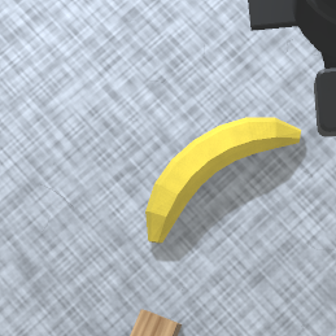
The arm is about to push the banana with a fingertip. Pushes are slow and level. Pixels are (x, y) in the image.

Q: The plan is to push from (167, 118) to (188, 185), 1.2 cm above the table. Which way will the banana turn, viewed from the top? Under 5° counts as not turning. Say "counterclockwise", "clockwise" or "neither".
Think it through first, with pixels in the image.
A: In the image, it goes mostly down.
The center of mass is at (210, 163).
The push's line passes left of the center of mass.
Pushing down, left of the center of mass, turns it counterclockwise.
Answer: counterclockwise
